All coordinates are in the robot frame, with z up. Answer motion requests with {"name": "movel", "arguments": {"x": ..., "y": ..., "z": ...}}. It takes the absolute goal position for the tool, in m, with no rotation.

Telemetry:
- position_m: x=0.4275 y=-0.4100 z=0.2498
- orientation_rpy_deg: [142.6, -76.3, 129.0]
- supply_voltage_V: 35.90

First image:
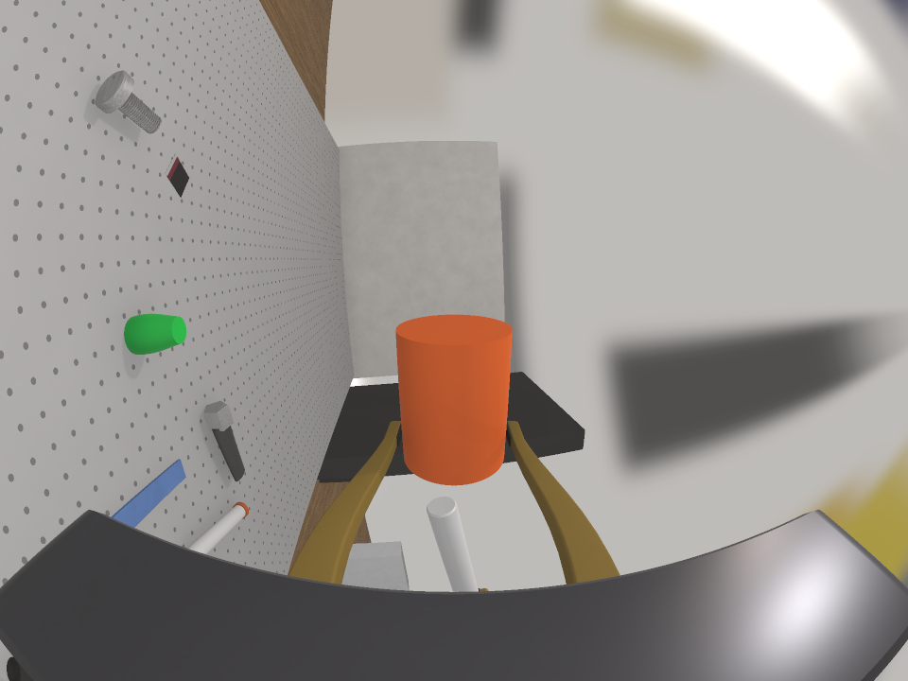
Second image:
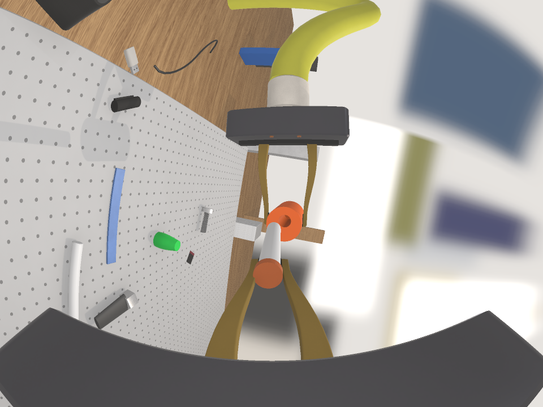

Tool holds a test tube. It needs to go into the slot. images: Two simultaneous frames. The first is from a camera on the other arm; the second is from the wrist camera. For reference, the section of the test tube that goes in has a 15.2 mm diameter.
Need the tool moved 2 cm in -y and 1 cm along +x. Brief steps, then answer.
Now at x=0.4275 y=-0.4100 z=0.2498
Move by x=0.0100 y=-0.0200 z=0.0000
x: 0.4275 + 0.0100 = 0.4375
y: -0.4100 - 0.0200 = -0.4300
z: 0.2498 + 0.0000 = 0.2498
=> {"name": "movel", "arguments": {"x": 0.4375, "y": -0.4300, "z": 0.2498}}
